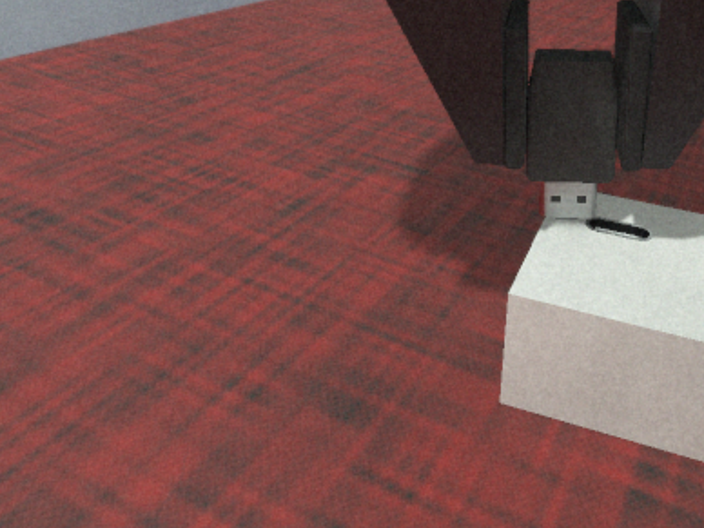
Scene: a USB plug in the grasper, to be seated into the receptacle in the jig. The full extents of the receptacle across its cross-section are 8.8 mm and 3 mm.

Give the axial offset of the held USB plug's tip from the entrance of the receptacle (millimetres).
0.4
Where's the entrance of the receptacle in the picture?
(618, 228)
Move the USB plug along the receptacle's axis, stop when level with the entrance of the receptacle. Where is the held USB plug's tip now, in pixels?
(567, 217)
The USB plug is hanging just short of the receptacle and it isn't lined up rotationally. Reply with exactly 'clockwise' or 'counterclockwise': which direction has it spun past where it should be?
counterclockwise
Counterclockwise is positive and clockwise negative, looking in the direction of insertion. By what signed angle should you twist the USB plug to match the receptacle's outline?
-14°
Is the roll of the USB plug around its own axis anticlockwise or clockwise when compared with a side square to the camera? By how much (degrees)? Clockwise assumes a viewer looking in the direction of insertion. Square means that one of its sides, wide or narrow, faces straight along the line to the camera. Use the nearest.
3° anticlockwise
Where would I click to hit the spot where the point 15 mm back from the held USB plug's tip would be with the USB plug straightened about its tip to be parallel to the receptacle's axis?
(578, 120)
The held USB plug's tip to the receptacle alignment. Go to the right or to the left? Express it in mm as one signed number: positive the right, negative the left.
+7.6
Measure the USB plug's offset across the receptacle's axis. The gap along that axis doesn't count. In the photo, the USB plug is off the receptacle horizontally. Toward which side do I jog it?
The right side
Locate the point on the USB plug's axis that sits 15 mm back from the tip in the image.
(571, 119)
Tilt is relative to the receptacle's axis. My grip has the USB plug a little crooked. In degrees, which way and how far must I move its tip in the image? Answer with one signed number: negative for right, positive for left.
4°
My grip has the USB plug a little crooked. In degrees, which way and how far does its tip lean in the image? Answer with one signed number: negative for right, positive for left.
-4°
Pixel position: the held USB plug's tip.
(567, 214)
